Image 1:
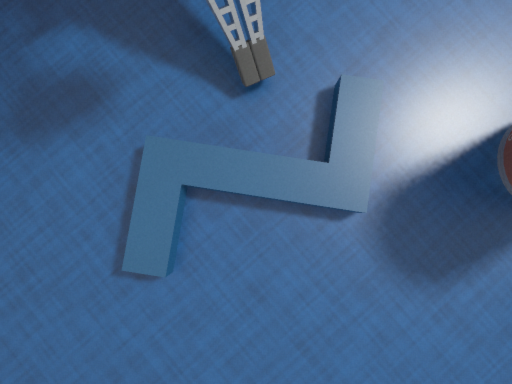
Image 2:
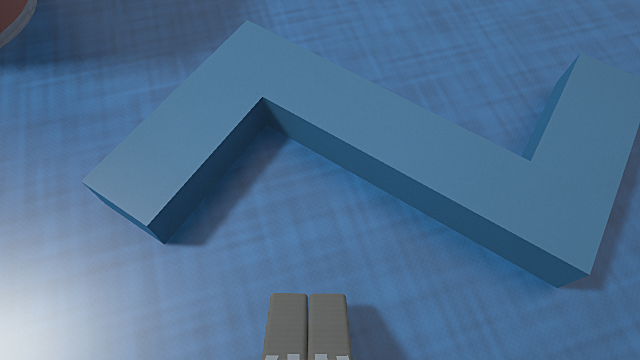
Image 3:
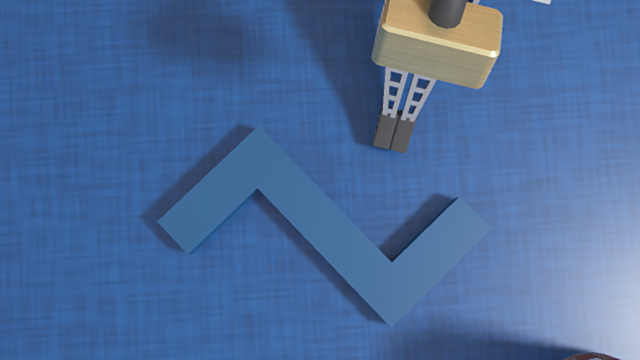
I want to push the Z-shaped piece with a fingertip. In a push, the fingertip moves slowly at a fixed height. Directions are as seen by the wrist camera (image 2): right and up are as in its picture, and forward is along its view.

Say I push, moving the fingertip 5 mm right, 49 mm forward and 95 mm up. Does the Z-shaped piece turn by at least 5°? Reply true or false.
true
